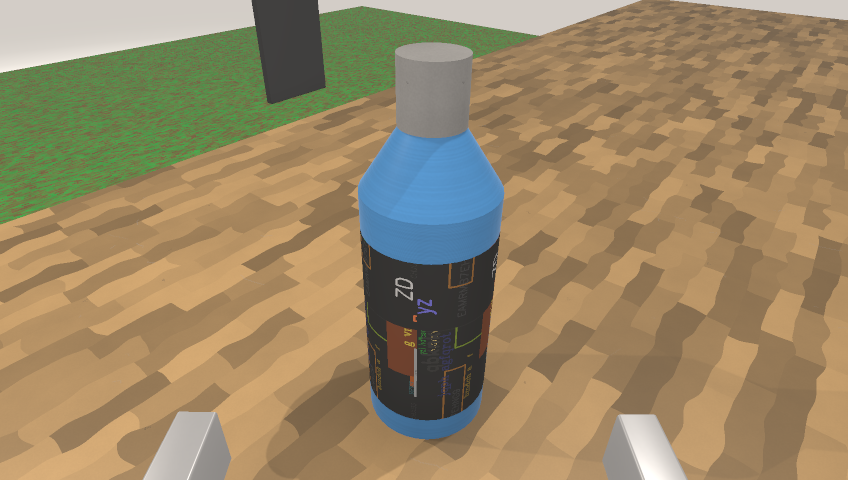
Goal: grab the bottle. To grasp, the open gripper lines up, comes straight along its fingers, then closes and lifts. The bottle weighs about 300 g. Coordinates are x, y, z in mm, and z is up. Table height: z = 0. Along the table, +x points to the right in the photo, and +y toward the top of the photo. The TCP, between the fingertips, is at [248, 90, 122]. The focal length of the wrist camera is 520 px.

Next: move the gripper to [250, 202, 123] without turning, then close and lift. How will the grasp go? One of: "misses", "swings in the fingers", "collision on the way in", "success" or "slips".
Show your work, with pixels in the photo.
Open fingertips: [314, 200] and [532, 203]
Their height above the table: 123 mm
Way in: clear.
The fingers overlap it by 25 mm from their tips.
Width at the pads: 59 mm
Once gripped, the pads press on it about 15° from head-on.
Weight: about 300 g
Center of mass: [428, 284]
The pads can hold that.
Answer: success
